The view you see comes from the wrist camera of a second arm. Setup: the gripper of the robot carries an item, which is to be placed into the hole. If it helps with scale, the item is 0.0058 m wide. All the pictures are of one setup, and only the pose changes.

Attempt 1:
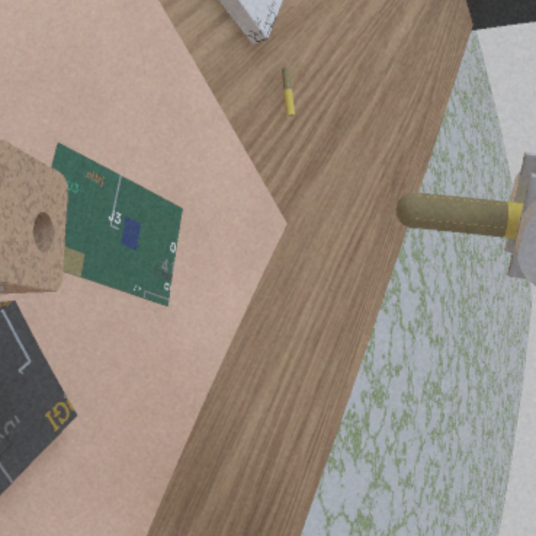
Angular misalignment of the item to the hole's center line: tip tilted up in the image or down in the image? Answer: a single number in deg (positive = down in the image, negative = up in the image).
-4
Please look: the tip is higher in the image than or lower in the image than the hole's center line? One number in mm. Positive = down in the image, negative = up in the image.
-1.8
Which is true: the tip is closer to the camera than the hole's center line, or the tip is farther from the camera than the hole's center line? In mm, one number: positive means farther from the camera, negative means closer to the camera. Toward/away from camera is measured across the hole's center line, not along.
-1.3
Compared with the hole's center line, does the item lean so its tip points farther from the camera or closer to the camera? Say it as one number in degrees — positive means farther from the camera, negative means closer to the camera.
6
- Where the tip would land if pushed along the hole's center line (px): [39, 222]
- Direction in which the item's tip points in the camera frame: [-0.99, -0.10, 0.12]

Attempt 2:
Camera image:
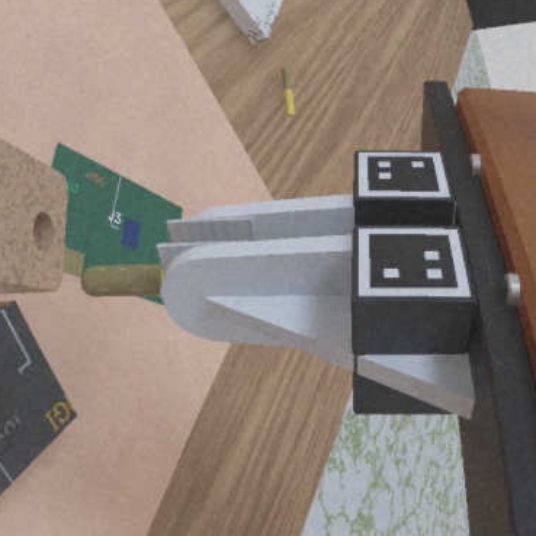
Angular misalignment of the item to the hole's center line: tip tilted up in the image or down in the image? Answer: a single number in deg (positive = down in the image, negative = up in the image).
0
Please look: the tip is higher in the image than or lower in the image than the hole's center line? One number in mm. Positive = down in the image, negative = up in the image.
9.7
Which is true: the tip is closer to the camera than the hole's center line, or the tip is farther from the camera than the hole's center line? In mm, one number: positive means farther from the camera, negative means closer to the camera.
7.9
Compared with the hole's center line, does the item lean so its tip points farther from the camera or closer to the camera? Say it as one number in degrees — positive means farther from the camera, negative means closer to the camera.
2
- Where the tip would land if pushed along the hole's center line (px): [65, 282]
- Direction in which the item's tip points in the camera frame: [-1.00, -0.01, 0.08]

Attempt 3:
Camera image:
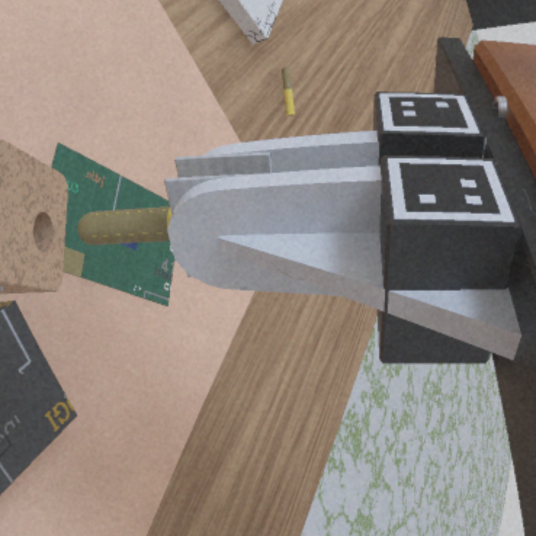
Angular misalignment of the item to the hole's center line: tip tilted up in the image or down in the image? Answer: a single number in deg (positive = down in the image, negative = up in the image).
0
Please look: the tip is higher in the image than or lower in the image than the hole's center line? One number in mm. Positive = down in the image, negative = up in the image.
0.0
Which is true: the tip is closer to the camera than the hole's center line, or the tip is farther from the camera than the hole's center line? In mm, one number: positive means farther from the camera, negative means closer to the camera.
0.0
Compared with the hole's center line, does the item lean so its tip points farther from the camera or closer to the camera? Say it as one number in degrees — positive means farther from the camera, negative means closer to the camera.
0
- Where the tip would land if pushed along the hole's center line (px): [43, 232]
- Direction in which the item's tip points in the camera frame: [-1.00, 0.00, 0.04]

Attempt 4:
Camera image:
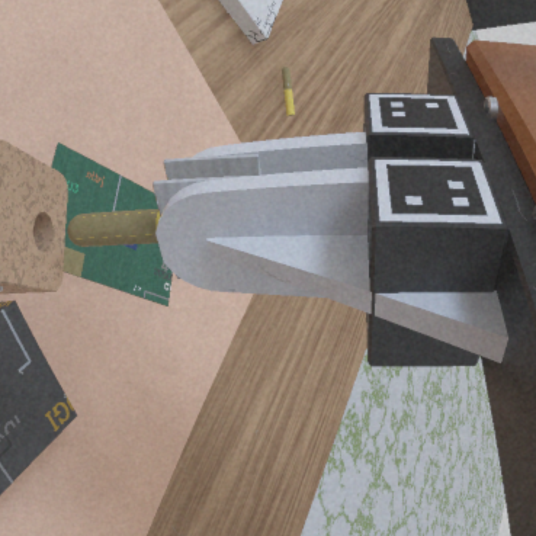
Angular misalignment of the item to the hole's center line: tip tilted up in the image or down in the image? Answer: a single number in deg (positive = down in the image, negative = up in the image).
0
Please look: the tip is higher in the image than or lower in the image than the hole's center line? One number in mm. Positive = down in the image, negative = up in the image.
0.2
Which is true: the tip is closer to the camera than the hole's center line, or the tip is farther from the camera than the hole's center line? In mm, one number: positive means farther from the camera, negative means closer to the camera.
-0.5
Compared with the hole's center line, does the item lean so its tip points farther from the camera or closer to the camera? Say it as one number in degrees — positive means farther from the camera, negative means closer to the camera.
0
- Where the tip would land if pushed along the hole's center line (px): [42, 233]
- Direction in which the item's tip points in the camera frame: [-1.00, 0.00, 0.03]

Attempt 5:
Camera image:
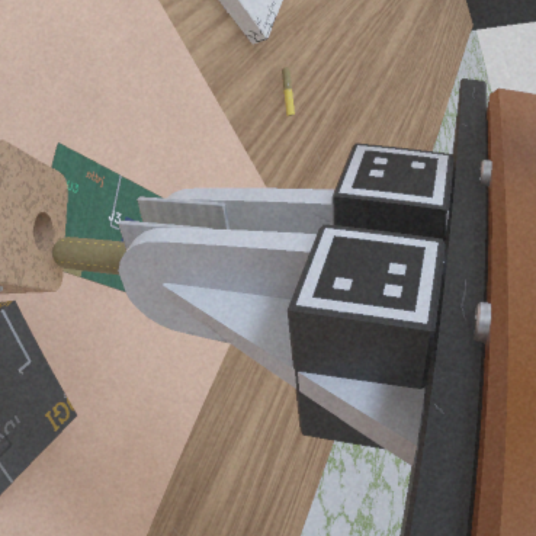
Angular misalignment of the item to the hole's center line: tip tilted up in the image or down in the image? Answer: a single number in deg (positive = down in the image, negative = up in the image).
-7
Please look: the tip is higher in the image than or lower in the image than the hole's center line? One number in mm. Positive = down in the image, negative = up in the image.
3.8
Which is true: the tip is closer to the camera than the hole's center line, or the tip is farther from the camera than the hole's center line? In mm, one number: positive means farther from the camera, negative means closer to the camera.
3.0
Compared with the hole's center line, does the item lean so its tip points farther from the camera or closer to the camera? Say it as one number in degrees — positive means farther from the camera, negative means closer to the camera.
9
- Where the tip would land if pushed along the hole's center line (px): [52, 251]
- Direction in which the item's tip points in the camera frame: [-0.98, -0.15, 0.16]

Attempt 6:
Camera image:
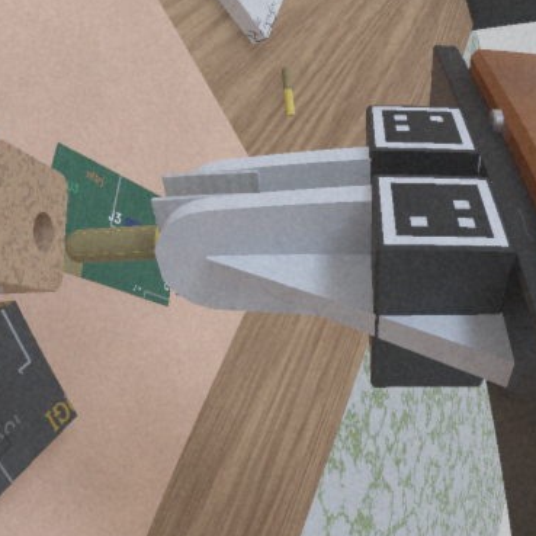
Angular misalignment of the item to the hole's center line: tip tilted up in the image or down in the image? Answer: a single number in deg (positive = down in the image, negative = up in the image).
0
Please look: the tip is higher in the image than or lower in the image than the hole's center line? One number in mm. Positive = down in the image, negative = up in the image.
3.0
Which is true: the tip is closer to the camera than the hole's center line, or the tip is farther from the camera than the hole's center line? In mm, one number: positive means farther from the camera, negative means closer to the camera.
-2.4
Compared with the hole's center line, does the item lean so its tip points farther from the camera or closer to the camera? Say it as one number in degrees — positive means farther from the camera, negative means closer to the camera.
0
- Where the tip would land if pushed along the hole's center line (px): [37, 249]
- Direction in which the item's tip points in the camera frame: [-1.00, 0.00, 0.04]

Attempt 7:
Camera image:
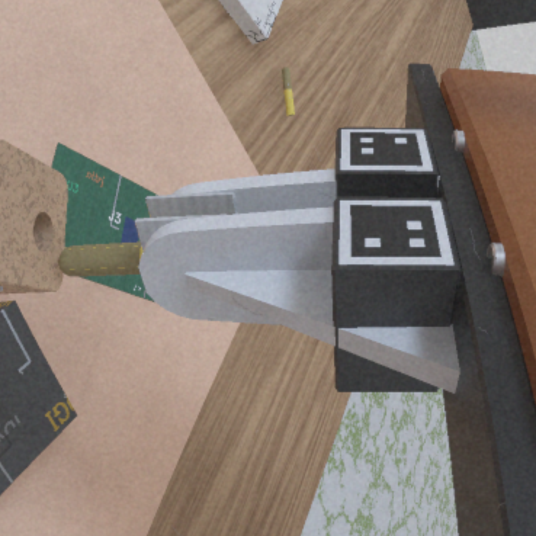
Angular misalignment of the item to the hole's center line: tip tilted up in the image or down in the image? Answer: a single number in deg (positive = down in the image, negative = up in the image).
0
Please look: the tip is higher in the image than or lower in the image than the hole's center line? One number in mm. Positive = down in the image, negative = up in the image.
5.7
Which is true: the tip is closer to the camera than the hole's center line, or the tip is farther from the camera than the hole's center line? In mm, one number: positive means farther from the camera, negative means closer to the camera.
4.7
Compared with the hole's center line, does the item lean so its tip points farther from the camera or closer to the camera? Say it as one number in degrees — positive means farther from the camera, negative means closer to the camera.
0
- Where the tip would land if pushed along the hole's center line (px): [57, 262]
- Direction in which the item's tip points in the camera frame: [-1.00, 0.00, 0.04]

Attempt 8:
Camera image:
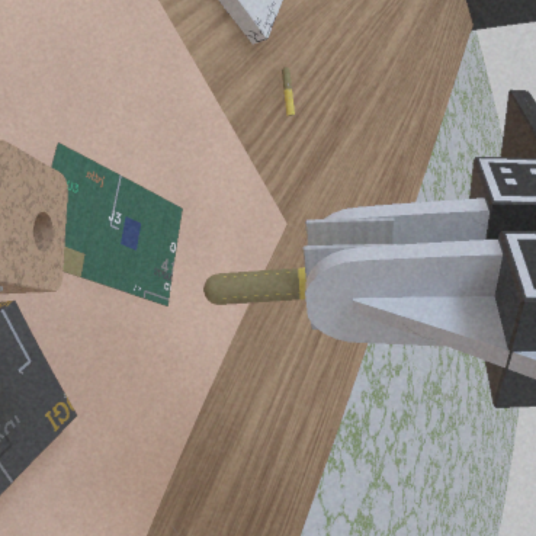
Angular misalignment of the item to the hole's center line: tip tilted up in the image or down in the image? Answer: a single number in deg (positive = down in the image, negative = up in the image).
3
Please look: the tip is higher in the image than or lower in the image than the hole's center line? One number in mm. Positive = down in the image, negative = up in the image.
11.9
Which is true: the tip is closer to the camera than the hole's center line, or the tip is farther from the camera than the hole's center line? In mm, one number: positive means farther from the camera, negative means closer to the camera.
9.4
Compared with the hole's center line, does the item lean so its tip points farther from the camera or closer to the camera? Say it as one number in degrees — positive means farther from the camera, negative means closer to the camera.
-5
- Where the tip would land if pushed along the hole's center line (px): [69, 293]
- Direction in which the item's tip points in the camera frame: [-1.00, 0.06, -0.04]
